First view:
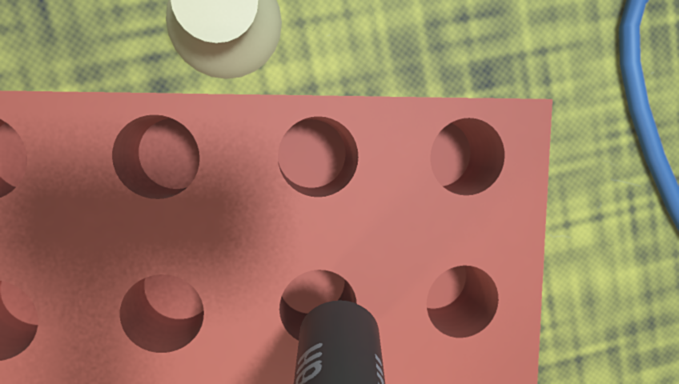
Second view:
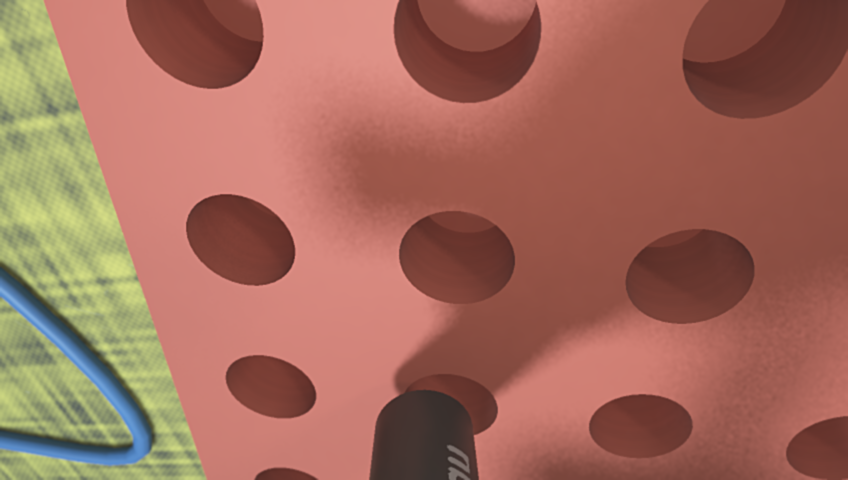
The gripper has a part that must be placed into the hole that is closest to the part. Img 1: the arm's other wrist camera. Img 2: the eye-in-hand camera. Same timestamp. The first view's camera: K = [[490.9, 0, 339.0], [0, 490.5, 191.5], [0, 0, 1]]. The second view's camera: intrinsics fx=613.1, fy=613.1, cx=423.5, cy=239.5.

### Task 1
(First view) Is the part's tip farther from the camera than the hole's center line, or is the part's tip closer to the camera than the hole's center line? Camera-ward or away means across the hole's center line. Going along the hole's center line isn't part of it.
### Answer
Farther

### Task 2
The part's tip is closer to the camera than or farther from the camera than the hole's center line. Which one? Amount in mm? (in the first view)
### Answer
Farther, 5 mm

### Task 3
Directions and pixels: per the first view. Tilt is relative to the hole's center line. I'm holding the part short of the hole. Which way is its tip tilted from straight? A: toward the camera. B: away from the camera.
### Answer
A

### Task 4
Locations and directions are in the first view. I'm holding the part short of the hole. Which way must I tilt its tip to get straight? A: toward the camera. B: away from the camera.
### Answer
B

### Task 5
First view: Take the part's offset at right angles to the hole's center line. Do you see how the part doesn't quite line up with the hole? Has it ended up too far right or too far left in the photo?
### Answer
It's ended up too far right.

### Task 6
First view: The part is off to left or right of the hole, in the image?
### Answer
Right

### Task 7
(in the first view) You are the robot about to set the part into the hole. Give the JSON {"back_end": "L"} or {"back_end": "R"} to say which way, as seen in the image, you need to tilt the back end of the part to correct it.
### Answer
{"back_end": "R"}

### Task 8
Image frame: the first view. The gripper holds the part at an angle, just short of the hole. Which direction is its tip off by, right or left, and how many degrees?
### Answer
Right, 11 degrees
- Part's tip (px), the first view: (339,333)
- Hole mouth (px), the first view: (318,307)
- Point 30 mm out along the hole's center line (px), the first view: (330,354)
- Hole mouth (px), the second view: (449,407)
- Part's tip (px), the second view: (424,430)
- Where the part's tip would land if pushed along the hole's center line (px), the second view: (429,394)
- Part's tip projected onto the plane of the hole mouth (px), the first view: (335,319)
